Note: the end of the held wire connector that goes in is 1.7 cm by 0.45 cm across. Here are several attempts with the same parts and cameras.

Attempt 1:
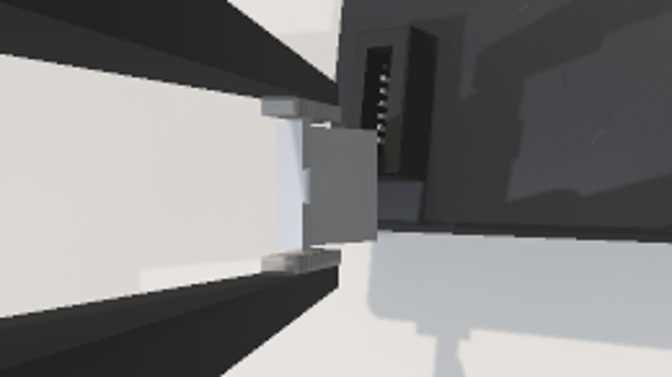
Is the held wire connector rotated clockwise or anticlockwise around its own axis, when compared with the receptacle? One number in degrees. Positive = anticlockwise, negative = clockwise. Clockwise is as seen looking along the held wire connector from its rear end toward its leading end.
0
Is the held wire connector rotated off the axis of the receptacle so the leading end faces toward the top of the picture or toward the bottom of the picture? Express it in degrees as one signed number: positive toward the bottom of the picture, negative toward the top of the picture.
-8
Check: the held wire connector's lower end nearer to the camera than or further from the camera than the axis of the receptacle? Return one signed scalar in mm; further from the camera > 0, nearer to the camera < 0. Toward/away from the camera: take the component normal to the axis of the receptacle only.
-4.0
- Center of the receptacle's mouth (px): (375, 101)
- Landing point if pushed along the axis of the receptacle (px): (372, 186)
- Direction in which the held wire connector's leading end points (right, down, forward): [0.60, 0.00, 0.80]

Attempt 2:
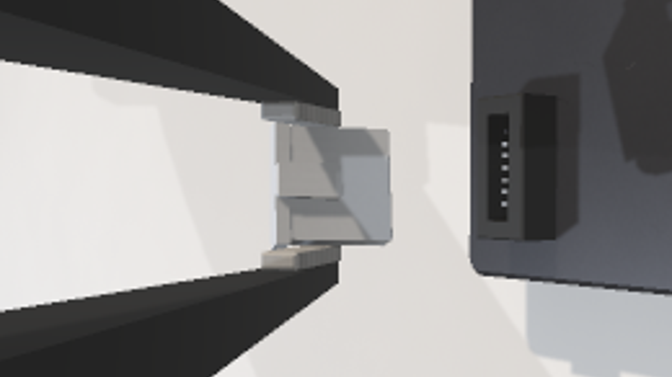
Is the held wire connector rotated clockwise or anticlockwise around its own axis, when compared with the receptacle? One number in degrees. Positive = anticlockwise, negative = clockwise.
13
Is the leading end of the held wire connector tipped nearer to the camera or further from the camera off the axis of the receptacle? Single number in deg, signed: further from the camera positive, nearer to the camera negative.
-21
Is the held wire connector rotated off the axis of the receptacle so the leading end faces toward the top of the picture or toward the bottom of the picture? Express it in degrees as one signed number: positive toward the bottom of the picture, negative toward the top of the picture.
0
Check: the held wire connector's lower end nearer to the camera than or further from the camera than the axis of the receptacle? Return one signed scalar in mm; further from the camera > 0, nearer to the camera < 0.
0.3
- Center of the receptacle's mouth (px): (497, 167)
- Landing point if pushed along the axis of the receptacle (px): (495, 189)
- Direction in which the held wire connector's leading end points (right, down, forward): [0.95, 0.03, 0.30]
